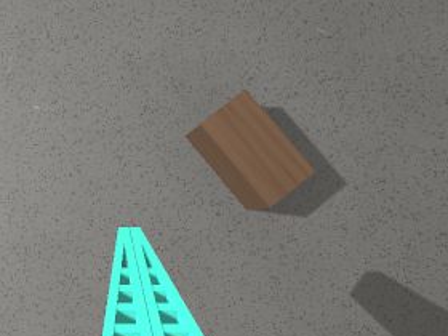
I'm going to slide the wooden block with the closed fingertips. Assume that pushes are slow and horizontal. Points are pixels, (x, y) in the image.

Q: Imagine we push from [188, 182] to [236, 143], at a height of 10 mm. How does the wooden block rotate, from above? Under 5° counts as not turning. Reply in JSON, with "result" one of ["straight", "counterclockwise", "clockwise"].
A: {"result": "clockwise"}
